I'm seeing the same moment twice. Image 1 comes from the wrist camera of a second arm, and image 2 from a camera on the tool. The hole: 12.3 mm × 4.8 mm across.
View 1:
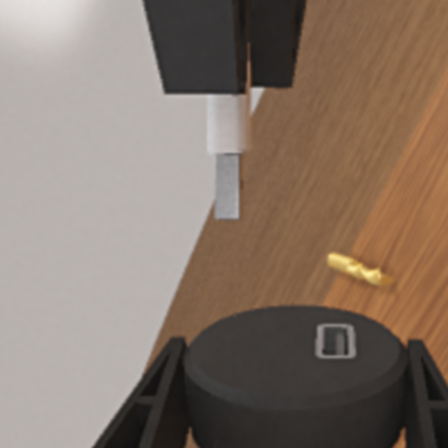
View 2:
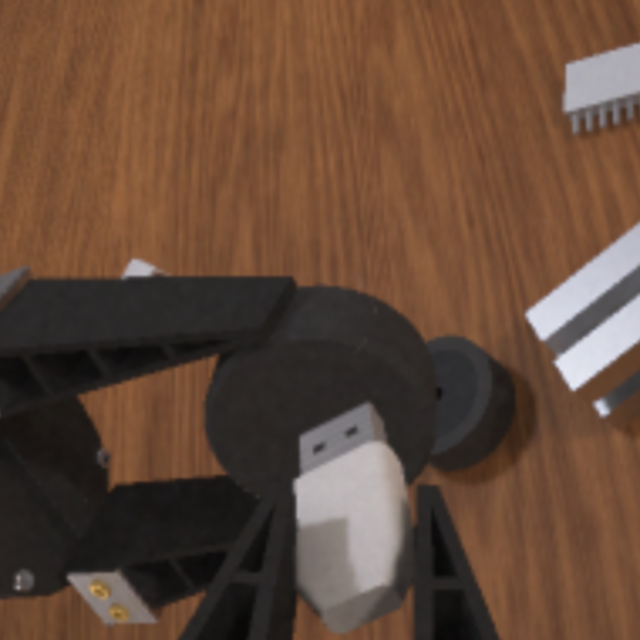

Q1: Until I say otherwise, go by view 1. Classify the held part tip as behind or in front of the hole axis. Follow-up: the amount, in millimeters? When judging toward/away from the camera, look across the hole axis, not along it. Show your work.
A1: View 1: leading end at [229, 215], hole at [335, 340]
View 2: leading end at [340, 429], hole at [344, 461]
Let g be the gap along the axis, d the offset away from view 1's camera, and s the offset to the right in view 1
s ≈ -19.5 mm
In view 1 it looks 23.5 mm out along the axis: 0.9 g + 0.43 d + 0.04 s = 23.5
In view 2 it looks -1.0 mm across the axis (right is positive): 0.83 d + 0.56 s = -1.0
Solving: g = 21.3 mm, d = 12.0 mm
Final answer: 12.0 mm behind
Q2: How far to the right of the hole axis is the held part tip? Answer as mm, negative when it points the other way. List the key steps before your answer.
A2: Leading end at [229, 215], hole at [335, 340]
Gap along the axis ≈ 21.3 mm
Pushed straight in, it lands at [234, 317]
Its miss has a component of 100.8 px to the left
Scale that way ≈ 5.17 px/mm
Offset = 100.8 / 5.17 = 19.5 mm
Final answer: -19.5
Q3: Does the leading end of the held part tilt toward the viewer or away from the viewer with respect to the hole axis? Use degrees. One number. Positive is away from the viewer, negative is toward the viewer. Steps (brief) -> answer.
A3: If it were straight, the held part would be seen about 76° from end-on
It's seen about 83° from end-on
Its back end leans 83 - 76 = 7° away from the viewer, so its leading end points toward the viewer
Final answer: -7
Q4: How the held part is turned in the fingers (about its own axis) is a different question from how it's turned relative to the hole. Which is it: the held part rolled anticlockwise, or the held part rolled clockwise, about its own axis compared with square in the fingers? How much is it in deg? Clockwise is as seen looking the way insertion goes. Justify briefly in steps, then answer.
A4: Across its leading end, its midline runs from [218, 215] to [241, 215]
Square in the fingers, that would run from [220, 214] to [239, 216]
So it's rolled about 28° anticlockwise
Final answer: 28° anticlockwise
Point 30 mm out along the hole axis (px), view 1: [337, 181]
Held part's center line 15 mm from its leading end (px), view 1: [229, 136]
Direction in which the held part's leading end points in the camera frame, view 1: [-0.01, 0.98, 0.21]
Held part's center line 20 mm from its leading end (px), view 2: [350, 513]
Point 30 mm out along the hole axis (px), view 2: [332, 580]
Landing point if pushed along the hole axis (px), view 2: [349, 353]
